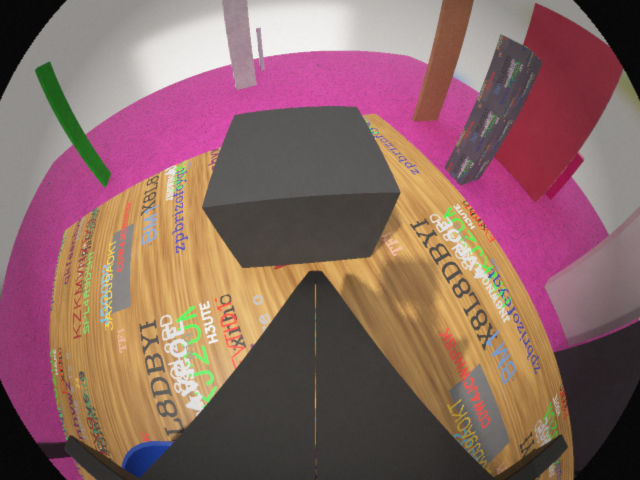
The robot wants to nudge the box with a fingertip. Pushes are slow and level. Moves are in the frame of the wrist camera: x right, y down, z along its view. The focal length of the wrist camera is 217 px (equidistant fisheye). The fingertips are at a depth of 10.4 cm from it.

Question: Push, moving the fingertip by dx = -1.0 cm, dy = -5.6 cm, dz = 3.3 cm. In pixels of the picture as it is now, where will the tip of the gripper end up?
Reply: (300, 180)

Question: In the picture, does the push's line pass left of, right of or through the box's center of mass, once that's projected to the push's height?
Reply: Through it

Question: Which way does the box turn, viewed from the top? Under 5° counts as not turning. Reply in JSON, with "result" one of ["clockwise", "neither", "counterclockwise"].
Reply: {"result": "neither"}
